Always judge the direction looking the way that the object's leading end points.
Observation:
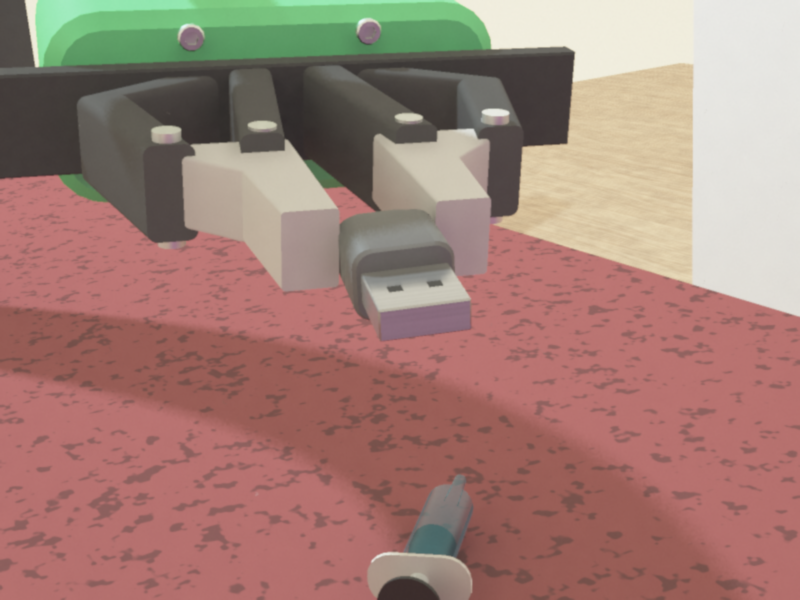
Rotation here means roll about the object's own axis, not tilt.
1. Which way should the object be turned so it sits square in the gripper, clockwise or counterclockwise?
Counterclockwise

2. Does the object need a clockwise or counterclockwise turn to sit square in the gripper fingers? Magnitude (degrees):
Counterclockwise, 4°
